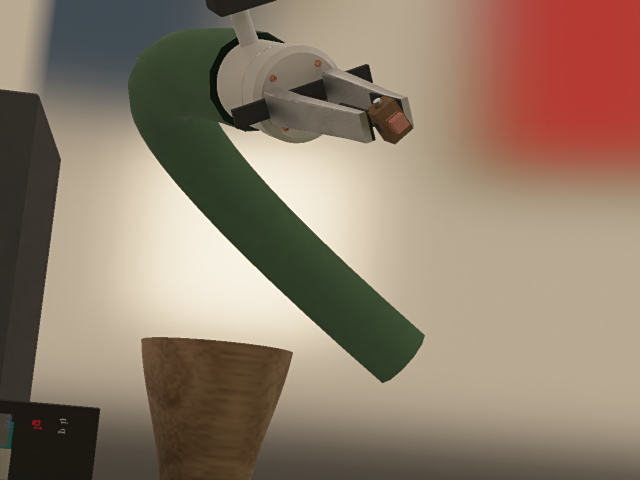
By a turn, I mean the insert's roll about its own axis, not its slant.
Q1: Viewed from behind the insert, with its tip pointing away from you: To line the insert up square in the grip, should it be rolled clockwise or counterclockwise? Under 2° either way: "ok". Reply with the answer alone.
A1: Counterclockwise
